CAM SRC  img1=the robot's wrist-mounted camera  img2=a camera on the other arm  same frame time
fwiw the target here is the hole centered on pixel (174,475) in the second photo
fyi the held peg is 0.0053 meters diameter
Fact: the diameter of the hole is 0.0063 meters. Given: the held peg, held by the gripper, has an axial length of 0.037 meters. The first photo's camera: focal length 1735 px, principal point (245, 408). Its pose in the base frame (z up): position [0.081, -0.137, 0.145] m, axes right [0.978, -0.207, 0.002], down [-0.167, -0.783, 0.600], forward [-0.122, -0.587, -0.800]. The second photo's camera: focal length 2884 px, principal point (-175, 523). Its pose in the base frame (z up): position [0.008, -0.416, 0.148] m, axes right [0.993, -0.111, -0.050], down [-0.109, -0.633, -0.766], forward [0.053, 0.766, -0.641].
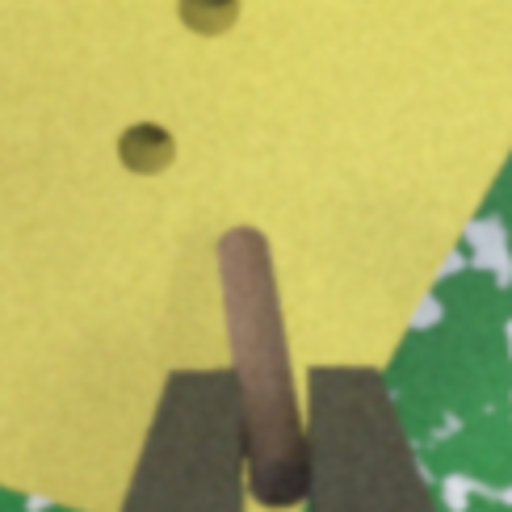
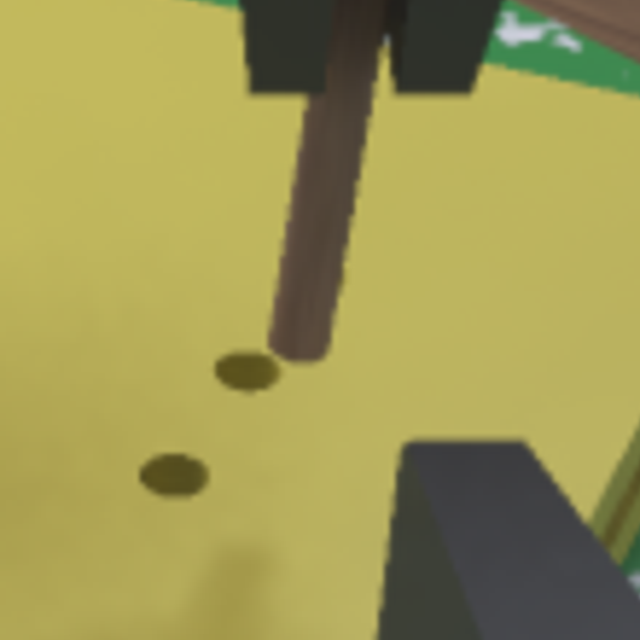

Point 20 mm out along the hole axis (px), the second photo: (180, 292)
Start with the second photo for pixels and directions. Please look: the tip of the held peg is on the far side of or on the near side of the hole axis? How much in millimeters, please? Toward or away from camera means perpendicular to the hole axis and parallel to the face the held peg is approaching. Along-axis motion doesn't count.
1.7 mm to the near side
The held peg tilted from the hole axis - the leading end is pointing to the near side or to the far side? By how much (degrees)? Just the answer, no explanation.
1° to the near side
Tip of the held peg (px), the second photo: (298, 345)
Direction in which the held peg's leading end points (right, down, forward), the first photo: [-0.08, -0.59, 0.81]
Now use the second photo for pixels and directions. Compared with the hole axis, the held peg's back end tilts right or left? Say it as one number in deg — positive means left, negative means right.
-5
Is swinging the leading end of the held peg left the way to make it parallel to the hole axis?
No
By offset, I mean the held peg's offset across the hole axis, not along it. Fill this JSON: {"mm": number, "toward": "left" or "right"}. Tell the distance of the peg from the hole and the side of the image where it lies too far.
{"mm": 10.1, "toward": "right"}
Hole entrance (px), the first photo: (146, 149)
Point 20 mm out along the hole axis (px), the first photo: (137, 251)
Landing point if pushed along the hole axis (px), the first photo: (243, 167)
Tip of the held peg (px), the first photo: (243, 248)
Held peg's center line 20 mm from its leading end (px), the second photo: (332, 144)
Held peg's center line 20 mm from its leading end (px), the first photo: (261, 365)
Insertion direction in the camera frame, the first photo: [0.00, -0.60, 0.80]
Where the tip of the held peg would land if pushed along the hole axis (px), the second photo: (288, 493)
